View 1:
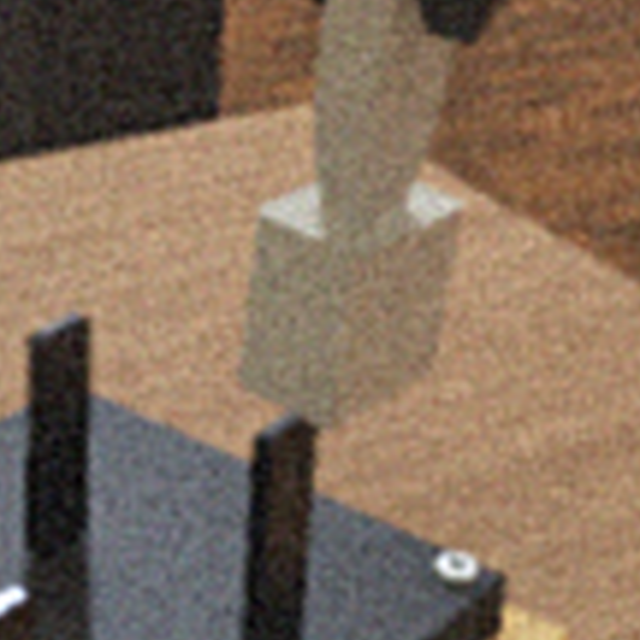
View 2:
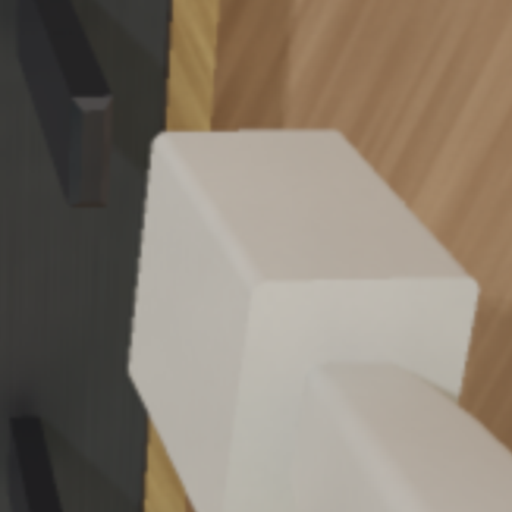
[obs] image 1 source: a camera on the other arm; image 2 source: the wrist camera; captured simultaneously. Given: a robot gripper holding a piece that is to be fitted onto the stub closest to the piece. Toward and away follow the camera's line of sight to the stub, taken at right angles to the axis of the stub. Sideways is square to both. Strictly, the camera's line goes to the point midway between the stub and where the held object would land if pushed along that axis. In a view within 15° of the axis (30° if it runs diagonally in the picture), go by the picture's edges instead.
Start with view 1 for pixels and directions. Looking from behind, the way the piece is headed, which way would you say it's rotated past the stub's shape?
Clockwise.

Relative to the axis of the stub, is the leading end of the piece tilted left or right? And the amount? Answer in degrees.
Left, 4°

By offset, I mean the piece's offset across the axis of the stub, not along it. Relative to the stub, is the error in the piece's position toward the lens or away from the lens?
Toward the lens

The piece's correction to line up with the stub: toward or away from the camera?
Away

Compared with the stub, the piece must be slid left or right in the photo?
Left

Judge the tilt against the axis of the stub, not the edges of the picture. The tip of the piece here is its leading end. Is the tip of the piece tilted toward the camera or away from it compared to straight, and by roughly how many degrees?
Away from the camera, 2°

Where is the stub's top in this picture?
(286, 419)

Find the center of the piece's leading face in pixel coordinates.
(336, 377)

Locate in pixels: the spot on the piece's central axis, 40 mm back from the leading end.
(383, 71)

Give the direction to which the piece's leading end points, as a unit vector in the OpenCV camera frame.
[-0.09, 0.89, 0.45]

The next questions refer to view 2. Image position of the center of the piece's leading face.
(233, 256)

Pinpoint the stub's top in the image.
(91, 157)

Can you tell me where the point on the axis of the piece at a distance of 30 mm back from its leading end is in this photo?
(386, 489)

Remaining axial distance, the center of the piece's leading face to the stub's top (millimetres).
11.0 mm

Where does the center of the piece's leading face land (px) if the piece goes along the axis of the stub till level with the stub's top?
(201, 192)

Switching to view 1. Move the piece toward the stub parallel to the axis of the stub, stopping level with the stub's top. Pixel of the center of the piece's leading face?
(330, 456)
